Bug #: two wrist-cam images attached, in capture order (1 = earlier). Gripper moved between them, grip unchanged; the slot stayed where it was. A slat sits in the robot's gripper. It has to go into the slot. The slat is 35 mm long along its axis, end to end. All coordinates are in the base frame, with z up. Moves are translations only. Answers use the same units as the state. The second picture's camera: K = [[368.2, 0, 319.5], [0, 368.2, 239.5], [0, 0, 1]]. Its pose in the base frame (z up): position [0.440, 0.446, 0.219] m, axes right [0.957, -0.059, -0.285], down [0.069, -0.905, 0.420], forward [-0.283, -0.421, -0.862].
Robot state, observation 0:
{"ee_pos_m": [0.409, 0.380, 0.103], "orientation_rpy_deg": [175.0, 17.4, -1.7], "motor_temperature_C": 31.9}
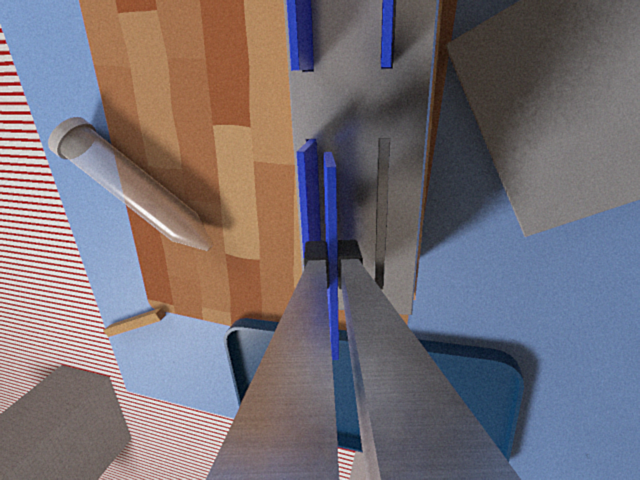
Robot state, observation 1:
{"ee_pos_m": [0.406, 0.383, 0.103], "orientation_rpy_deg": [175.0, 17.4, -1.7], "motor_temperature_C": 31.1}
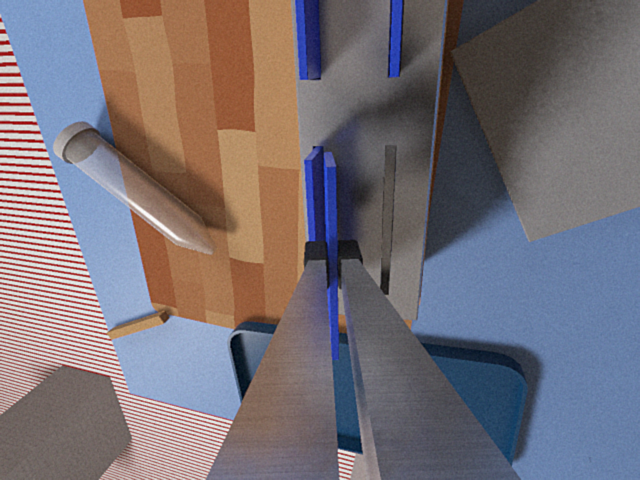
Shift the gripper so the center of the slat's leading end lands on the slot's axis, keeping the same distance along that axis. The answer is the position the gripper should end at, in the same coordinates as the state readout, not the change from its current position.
[0.430, 0.382, 0.100]

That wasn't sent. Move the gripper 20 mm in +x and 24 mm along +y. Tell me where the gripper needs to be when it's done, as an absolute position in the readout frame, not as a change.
[0.426, 0.407, 0.103]

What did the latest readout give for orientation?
[175.0, 17.4, -1.7]

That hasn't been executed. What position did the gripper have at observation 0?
[0.409, 0.380, 0.103]
